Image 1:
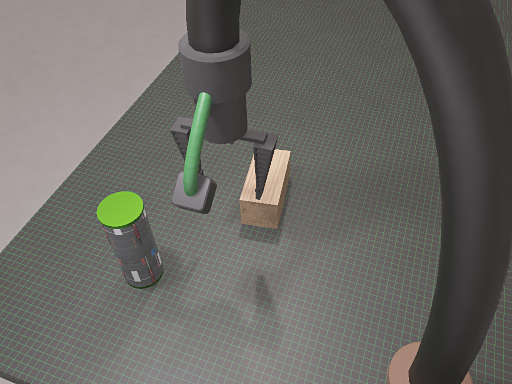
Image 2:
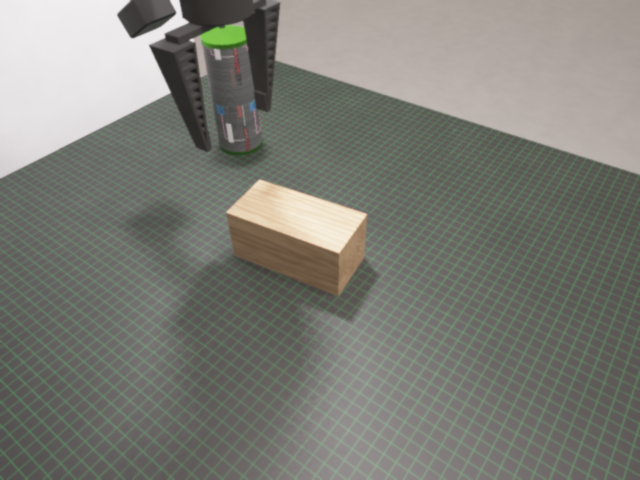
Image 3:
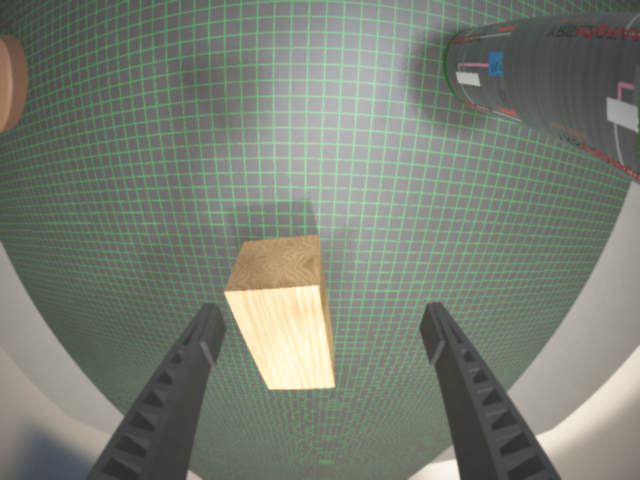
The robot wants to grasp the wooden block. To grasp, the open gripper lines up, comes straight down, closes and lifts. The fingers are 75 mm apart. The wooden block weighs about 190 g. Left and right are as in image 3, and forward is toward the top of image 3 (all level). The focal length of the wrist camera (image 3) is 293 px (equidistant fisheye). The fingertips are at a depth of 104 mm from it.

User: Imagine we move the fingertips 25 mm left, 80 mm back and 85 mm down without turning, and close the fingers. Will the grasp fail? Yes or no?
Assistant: No

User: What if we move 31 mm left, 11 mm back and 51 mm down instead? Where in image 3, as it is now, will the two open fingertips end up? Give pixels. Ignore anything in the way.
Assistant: (198, 258) and (334, 259)

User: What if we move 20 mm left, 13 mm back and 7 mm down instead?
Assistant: (190, 321) and (363, 325)

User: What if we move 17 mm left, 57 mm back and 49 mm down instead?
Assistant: (235, 319) and (354, 321)

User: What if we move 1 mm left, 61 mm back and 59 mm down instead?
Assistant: (262, 314) and (376, 314)

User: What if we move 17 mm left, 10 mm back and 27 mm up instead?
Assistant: (169, 383) and (384, 394)

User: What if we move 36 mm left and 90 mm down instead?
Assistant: (207, 210) and (323, 208)

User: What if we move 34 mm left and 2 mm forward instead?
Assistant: (146, 306) and (331, 314)

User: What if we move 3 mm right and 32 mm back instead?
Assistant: (244, 364) and (410, 362)
